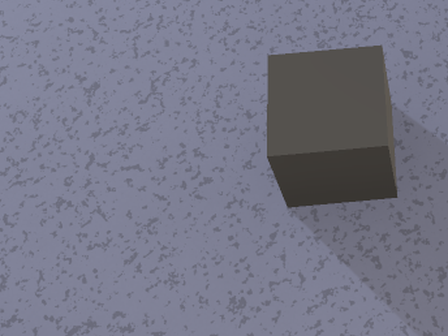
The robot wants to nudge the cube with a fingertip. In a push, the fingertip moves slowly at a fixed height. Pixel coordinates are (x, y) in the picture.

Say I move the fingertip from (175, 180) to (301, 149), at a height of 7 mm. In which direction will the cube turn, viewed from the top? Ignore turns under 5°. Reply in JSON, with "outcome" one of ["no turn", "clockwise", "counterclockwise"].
{"outcome": "no turn"}
